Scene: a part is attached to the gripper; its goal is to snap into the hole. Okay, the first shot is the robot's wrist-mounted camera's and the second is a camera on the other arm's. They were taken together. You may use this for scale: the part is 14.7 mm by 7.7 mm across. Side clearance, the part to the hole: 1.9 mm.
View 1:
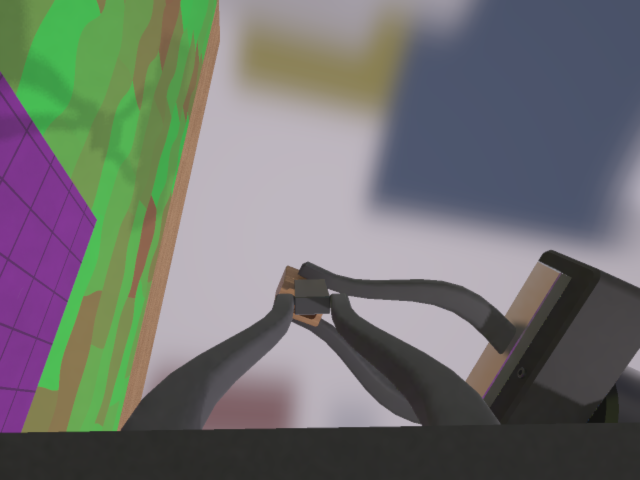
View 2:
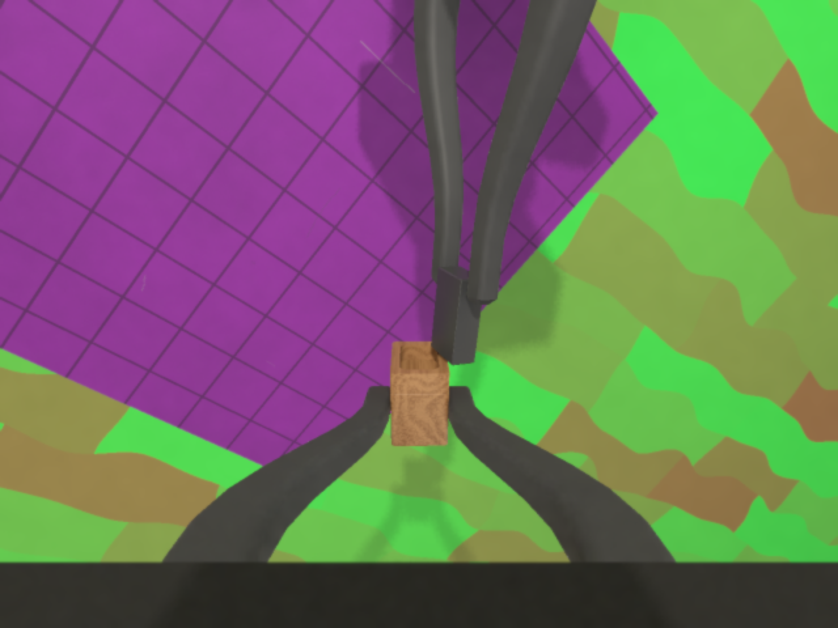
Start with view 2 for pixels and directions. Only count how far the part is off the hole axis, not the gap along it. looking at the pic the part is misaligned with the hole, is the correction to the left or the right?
to the left
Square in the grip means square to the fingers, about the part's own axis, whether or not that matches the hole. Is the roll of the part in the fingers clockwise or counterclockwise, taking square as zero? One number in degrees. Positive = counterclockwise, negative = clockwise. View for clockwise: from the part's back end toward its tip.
0
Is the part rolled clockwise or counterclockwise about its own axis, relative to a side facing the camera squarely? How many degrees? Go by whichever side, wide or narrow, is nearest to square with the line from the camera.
30° counterclockwise
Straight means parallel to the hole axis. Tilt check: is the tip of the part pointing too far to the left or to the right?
left
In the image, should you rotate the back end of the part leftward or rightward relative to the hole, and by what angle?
Leftward, 4°
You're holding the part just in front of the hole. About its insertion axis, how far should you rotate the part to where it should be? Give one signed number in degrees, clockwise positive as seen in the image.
+23°
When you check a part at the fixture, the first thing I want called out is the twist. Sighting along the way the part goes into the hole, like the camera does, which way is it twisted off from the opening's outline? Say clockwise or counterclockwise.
counterclockwise
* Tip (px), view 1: x=309, y=286
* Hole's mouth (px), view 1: x=301, y=304
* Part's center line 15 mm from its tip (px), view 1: x=311, y=297
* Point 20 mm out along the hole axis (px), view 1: x=300, y=323
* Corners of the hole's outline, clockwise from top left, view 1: x=287, y=287, x=323, y=300, x=314, y=320, x=279, y=307
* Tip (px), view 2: x=451, y=354
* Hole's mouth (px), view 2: x=419, y=356
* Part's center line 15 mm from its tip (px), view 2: x=457, y=308
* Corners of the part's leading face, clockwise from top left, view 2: x=430, y=346, x=451, y=344, x=474, y=363, x=451, y=366
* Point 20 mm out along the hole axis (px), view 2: x=419, y=293
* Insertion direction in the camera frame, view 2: [0.00, 0.94, 0.33]
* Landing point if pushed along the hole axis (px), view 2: x=451, y=356
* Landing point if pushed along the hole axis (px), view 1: x=309, y=286
